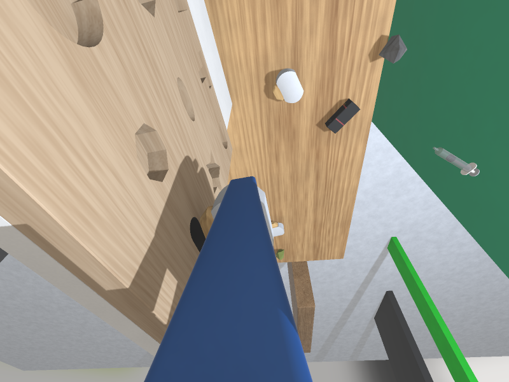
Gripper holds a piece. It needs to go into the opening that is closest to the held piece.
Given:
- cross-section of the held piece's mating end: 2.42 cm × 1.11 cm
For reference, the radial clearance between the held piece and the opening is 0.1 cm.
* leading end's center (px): (204, 228)
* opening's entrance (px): (200, 238)
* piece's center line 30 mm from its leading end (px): (259, 220)
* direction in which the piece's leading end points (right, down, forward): [-0.98, 0.15, 0.14]
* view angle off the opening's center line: 68.3°
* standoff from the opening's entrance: 0.2 mm
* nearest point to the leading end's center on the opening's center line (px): (200, 238)
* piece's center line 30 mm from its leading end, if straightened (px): (259, 220)
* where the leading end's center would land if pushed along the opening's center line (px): (204, 228)
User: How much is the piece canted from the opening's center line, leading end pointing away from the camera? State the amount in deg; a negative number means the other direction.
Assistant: 0.3
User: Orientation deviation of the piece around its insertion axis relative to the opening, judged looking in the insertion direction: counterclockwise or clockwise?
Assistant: clockwise
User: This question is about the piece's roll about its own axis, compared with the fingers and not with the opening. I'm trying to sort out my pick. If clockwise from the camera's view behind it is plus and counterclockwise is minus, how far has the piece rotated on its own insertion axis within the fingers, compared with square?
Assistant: 10.0°
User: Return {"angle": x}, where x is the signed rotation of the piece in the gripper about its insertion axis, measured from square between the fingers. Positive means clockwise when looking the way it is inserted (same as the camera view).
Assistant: {"angle": 10.0}
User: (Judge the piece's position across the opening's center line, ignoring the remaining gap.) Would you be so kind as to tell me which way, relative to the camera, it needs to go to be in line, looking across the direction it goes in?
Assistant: Toward the camera
